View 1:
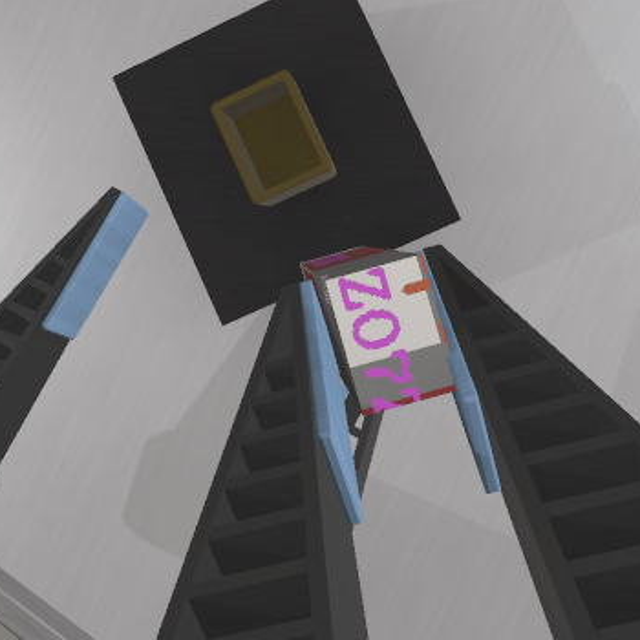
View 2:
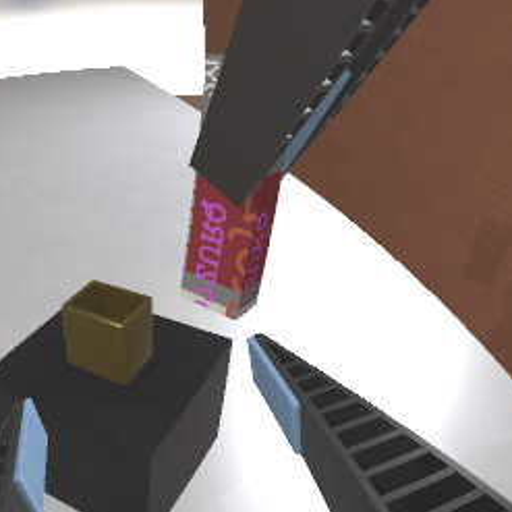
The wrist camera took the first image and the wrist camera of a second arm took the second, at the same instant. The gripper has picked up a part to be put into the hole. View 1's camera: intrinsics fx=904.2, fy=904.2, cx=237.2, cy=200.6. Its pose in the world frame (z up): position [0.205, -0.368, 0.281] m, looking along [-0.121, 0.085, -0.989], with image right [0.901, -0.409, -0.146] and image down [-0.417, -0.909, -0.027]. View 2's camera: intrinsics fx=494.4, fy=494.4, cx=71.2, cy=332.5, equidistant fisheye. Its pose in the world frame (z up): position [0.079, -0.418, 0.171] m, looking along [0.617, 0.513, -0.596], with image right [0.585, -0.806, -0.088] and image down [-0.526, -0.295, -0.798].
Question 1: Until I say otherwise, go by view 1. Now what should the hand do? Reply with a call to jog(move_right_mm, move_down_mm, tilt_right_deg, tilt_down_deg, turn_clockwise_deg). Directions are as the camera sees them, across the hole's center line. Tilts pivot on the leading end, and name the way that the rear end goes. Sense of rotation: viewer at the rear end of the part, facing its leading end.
jog(-16.4, -34.8, -7, 0, -9)
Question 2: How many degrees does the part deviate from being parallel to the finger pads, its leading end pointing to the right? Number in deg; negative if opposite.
-7.2
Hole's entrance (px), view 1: [270, 136]
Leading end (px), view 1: [343, 297]
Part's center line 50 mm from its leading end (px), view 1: [375, 322]
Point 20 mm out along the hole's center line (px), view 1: [259, 126]
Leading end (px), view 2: [218, 300]
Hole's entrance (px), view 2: [107, 301]
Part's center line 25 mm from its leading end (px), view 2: [232, 218]
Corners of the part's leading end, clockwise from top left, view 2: [179, 295], [203, 282], [256, 304], [235, 320]
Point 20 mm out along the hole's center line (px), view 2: [104, 247]
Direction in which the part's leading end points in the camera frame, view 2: [-0.02, 0.84, 0.54]
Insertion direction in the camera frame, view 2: [0.09, 0.80, 0.60]
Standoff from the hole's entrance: 12 mm
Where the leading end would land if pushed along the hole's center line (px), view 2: [214, 334]
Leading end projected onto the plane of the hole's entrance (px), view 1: [344, 293]
